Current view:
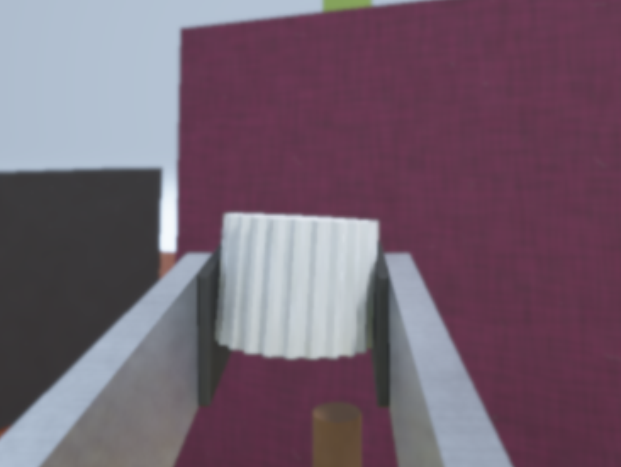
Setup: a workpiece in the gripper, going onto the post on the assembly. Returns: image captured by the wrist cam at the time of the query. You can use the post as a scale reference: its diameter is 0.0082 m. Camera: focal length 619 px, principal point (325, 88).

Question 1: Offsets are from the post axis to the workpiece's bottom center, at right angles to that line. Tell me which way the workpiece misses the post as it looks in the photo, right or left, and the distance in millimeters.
Left, 7.5 millimeters
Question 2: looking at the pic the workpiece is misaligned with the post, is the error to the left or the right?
to the left
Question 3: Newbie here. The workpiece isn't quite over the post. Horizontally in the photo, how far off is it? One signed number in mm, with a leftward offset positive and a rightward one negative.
+7.5 mm
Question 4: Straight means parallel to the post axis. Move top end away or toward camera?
toward
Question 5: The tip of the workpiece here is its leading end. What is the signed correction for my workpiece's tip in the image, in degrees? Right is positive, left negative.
3.1°
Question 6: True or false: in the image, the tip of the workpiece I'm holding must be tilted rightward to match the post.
True
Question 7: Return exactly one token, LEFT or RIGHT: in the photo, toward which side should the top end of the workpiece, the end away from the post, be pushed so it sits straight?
LEFT
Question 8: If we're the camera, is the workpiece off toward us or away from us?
away from us
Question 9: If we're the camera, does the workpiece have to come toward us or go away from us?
toward us
